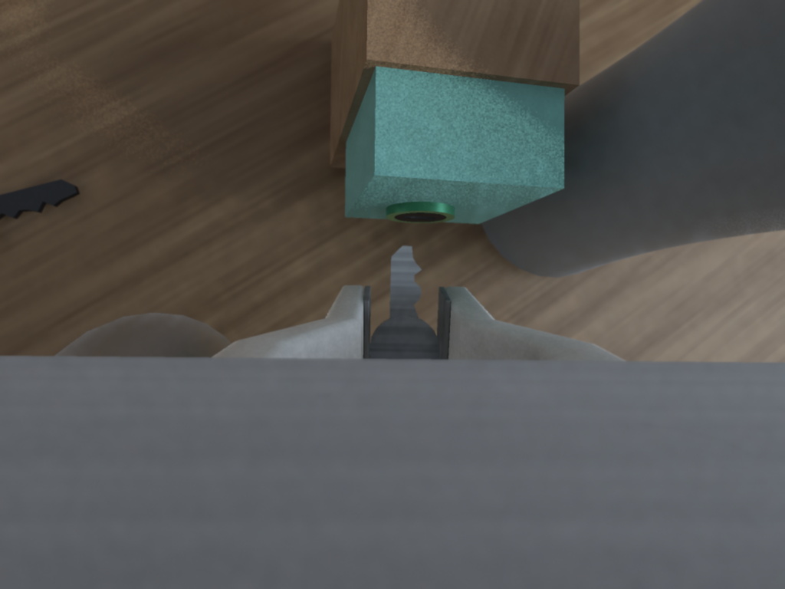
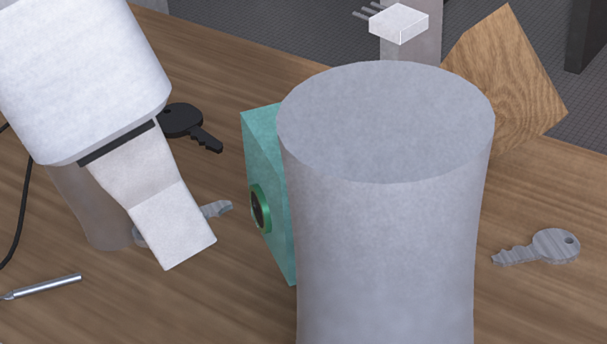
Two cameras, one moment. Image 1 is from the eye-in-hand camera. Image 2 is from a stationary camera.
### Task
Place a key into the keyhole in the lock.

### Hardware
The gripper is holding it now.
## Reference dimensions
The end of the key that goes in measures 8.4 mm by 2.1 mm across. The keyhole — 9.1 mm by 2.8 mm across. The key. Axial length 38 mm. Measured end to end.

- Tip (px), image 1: [406, 246]
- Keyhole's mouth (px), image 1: [420, 217]
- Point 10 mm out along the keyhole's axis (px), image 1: [420, 253]
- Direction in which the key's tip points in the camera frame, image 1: [0.02, -1.00, -0.04]
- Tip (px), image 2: [231, 204]
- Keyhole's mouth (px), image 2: [257, 209]
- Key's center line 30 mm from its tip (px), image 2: [154, 230]
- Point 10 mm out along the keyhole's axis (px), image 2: [231, 217]
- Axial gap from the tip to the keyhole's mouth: 8 mm
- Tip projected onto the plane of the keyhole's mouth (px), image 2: [253, 198]
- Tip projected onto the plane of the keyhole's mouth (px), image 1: [407, 215]
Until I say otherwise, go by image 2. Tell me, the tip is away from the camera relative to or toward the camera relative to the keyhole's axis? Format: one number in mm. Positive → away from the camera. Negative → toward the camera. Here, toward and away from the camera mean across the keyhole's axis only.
2
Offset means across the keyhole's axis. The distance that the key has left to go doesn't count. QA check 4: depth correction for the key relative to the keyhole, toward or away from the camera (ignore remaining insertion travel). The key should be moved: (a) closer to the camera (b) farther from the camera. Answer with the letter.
a
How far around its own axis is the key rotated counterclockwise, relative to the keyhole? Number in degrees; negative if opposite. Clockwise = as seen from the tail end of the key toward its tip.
11
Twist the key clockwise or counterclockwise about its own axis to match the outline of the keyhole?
Clockwise
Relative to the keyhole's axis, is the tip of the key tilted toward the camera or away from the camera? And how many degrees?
Toward, 2°
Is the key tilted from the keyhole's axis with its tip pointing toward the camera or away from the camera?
Toward
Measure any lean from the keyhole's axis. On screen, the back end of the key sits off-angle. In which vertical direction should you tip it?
Up
